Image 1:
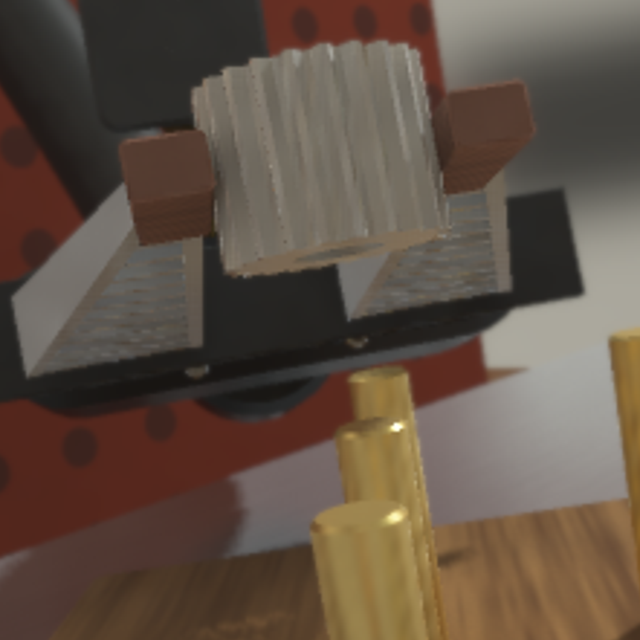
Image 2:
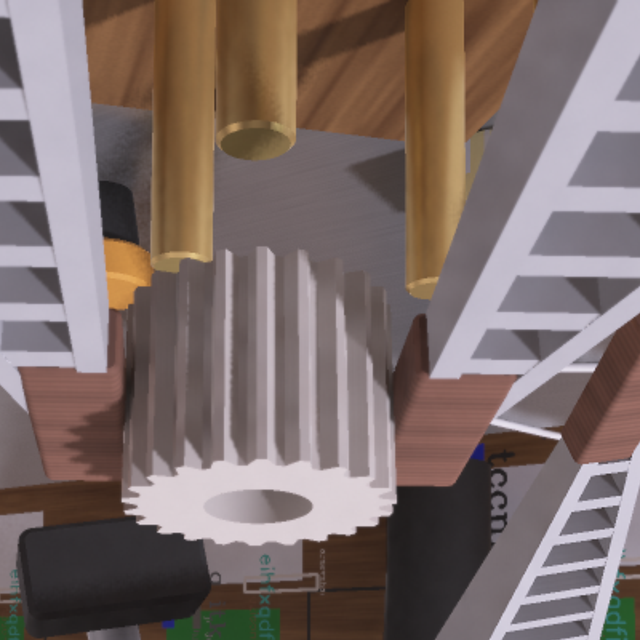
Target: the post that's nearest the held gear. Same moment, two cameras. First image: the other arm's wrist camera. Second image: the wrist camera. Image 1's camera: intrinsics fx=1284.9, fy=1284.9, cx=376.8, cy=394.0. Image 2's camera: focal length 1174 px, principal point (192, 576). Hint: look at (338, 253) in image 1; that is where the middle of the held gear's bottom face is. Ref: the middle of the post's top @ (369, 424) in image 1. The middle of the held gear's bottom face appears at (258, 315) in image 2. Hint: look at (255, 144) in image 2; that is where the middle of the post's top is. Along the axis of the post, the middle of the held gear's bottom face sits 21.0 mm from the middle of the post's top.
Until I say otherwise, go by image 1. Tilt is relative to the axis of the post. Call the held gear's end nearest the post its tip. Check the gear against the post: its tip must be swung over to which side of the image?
Left
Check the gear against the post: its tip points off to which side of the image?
Right
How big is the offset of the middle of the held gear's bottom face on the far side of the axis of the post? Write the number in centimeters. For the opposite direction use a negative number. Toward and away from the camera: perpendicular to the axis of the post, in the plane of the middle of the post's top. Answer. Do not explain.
0.36
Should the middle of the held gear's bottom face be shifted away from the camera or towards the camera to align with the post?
Towards
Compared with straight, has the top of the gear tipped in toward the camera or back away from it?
It has tipped 9.3 degrees back away from the camera.
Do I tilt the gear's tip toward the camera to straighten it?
No.
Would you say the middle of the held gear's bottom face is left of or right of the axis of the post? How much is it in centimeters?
Left, 0.03 cm
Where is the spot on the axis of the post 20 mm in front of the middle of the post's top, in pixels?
(342, 262)
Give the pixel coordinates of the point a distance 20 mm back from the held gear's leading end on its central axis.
(307, 91)
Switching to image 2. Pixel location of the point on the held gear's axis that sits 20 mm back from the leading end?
(258, 490)
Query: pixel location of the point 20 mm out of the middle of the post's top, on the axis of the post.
(253, 317)
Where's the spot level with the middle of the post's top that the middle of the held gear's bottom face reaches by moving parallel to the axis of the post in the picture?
(259, 129)
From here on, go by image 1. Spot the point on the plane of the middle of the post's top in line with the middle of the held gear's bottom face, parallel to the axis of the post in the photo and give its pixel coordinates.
(366, 419)
